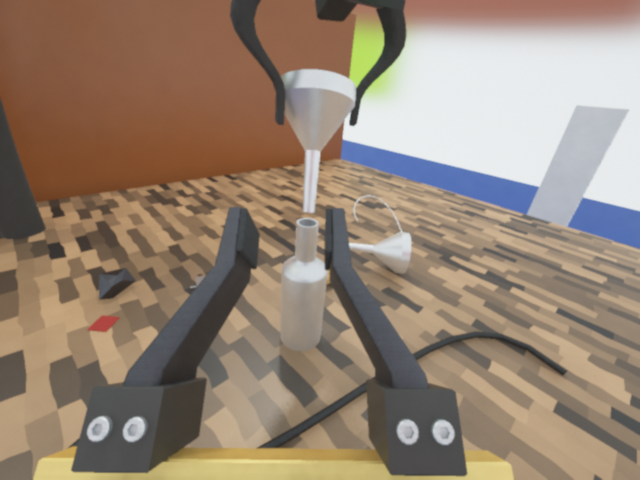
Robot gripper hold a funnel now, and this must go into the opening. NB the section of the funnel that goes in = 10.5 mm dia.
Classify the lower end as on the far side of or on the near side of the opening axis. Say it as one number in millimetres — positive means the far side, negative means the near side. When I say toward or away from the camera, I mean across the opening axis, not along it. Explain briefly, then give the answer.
Lower end at (308, 212), opening at (307, 222)
Gap along the axis ≈ 11.9 mm
Pushed straight in, it lands at (307, 227)
Its miss has a component of 4.6 px to the near side
Scale that way ≈ 0.58 px/mm
Offset = 4.6 / 0.58 = 7.9 mm
Answer: -7.9
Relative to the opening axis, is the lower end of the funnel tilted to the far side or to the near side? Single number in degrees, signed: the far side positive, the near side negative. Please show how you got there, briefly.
If it were straight, the funnel would be seen about 67° from end-on
It's seen about 88° from end-on
Its rear end leans 88 - 67 = 21° to the far side, so its lower end points to the near side
Answer: -21
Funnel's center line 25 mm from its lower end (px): (310, 176)
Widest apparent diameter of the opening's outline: 18 px
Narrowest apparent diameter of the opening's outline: 7 px
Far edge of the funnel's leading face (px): (308, 211)
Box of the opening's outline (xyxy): [298, 219, 316, 226]
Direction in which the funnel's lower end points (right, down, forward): [-0.07, 0.99, 0.12]
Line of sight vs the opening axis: 65 deg
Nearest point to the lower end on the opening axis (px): (308, 207)
